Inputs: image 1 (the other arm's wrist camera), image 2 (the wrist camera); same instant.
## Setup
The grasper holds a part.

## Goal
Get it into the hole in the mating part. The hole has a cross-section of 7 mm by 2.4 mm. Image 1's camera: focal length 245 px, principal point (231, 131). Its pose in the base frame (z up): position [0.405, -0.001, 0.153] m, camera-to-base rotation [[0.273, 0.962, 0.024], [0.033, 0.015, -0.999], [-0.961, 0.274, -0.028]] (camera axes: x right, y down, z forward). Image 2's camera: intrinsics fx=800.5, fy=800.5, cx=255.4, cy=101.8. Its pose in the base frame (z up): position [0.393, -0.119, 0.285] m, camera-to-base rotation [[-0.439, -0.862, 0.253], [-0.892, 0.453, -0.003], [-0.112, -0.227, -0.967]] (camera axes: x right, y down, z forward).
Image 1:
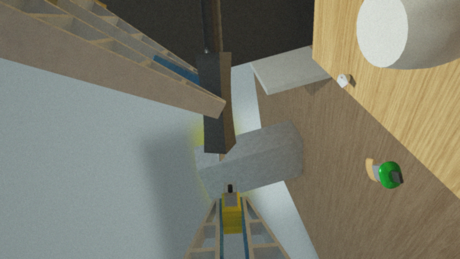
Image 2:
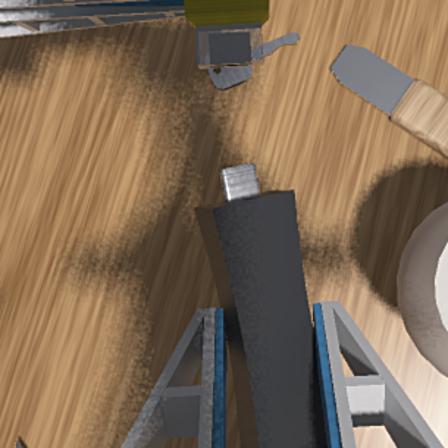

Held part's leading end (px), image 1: (221, 158)
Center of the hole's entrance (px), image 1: (230, 188)
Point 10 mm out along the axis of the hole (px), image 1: (229, 170)
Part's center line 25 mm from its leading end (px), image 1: (217, 104)
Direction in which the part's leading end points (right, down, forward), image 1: [0.06, 0.96, 0.29]
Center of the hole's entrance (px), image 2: (231, 65)
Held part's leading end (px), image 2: (236, 166)
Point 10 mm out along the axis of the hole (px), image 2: (234, 125)
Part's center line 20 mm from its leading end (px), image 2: (260, 288)
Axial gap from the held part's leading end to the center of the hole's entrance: 16.7 mm
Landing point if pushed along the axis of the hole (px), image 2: (230, 63)
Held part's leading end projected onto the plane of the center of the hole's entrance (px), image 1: (223, 188)
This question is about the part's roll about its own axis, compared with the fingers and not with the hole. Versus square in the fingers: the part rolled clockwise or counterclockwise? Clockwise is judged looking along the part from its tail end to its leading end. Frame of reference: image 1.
Clockwise
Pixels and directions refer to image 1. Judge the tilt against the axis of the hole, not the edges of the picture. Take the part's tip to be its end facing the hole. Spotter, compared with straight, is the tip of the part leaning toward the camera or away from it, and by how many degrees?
Toward the camera, 8°
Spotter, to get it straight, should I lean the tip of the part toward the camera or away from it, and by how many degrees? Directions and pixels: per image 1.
Away from the camera, 8°
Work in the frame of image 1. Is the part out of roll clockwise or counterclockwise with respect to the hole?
Clockwise
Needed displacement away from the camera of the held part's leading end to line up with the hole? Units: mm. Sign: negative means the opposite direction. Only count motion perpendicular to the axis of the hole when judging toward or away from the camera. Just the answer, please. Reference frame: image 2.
3.0
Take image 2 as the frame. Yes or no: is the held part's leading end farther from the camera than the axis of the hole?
No
